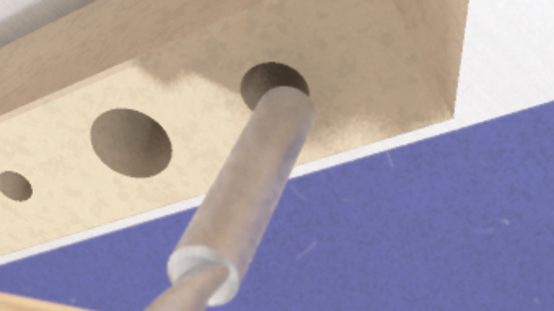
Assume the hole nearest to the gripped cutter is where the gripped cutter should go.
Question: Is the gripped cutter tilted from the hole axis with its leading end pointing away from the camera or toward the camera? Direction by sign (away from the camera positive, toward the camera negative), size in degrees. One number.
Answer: +7
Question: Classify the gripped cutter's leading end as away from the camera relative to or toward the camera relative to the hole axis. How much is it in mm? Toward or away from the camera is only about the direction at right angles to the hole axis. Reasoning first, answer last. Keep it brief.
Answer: Leading end at (287,110), hole at (274,91)
Gap along the axis ≈ 5.3 mm
Pushed straight in, it lands at (294,91)
Its miss has a component of 6.6 px toward the camera
Scale that way ≈ 5.18 px/mm
Offset = 6.6 / 5.18 = 1.3 mm
Final answer: Toward, 1.3 mm
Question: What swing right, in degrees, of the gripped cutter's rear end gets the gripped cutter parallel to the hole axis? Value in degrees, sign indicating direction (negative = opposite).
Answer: +4
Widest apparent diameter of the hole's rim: 70 px
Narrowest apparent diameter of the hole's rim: 57 px
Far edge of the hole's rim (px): (265,118)
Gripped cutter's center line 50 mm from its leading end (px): (188,303)
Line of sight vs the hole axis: 35°
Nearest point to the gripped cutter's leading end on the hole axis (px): (267,110)
